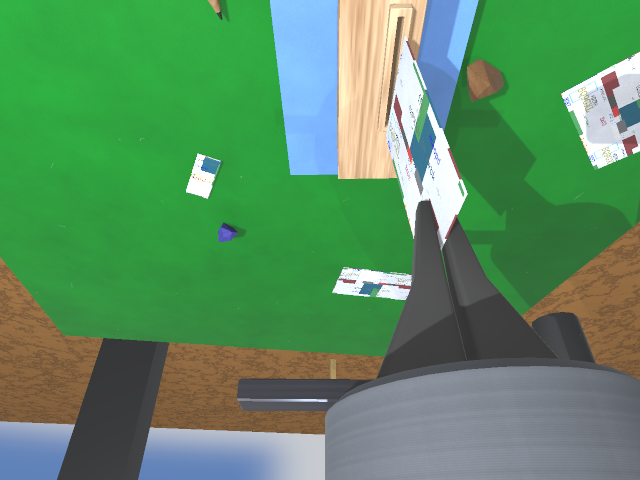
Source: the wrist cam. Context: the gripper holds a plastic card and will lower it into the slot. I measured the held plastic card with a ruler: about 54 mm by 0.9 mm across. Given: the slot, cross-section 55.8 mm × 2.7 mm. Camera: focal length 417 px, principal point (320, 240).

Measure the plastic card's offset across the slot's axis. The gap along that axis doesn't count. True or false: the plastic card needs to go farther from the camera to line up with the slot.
False
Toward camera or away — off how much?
5.3 mm away from the camera.
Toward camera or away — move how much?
5.3 mm toward the camera.
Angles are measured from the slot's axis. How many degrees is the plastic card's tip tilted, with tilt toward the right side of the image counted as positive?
-5.1°
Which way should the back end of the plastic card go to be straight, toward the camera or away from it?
Toward the camera, by 3.5°.
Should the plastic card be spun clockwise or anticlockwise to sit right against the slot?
anticlockwise
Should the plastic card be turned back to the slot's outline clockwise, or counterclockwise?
counterclockwise
